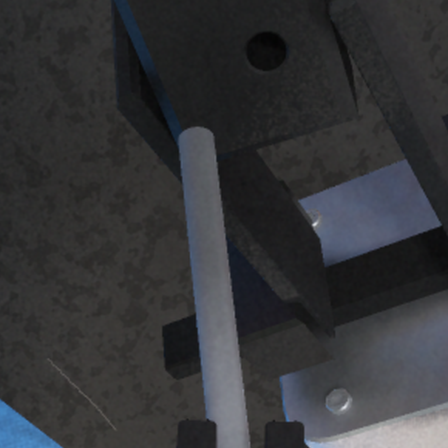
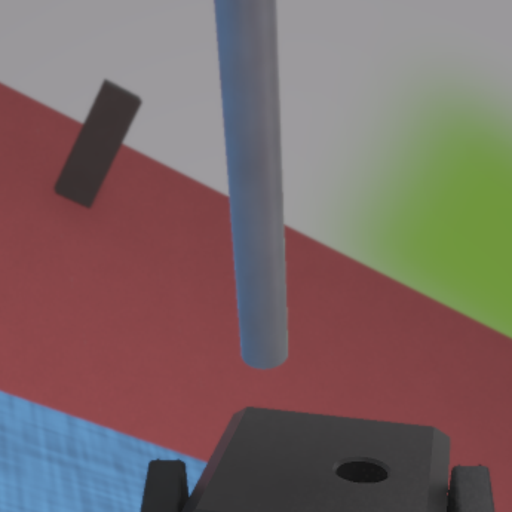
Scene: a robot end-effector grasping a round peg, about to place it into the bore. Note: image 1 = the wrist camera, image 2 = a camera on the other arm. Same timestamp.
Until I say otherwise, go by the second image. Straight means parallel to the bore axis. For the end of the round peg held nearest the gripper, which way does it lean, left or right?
left
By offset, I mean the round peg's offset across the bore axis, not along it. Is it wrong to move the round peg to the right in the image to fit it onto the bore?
No
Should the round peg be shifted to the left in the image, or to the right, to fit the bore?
It should be shifted to the right.
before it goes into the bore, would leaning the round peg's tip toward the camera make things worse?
no
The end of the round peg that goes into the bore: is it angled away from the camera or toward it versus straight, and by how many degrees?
Away from the camera, 22°
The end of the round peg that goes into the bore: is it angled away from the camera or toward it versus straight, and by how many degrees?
Away from the camera, 22°
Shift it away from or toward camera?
Away
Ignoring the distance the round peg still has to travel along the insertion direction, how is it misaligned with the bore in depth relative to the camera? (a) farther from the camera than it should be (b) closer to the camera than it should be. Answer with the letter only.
b
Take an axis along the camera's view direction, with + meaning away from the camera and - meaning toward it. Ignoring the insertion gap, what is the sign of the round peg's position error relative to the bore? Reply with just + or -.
-
